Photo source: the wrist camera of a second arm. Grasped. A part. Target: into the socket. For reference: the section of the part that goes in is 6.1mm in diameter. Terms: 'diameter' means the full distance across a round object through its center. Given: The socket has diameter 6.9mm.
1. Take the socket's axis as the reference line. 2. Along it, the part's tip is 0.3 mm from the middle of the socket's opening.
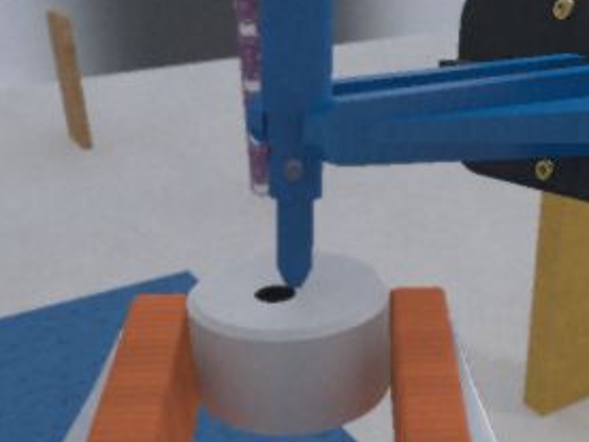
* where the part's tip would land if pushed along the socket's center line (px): (294, 287)
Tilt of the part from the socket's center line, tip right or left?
left
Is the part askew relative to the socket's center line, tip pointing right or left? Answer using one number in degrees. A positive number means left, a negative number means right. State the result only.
4
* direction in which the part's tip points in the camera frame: [-0.05, 0.94, 0.35]
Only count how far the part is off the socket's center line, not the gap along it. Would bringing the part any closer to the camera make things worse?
No
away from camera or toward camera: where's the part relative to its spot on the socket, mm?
away from camera, 1.9 mm
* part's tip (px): (294, 286)
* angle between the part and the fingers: 90°
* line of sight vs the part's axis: 70°
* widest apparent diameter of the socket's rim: 42 px
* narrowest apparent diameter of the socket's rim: 18 px
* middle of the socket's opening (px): (275, 293)
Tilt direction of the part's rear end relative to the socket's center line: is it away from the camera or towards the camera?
away
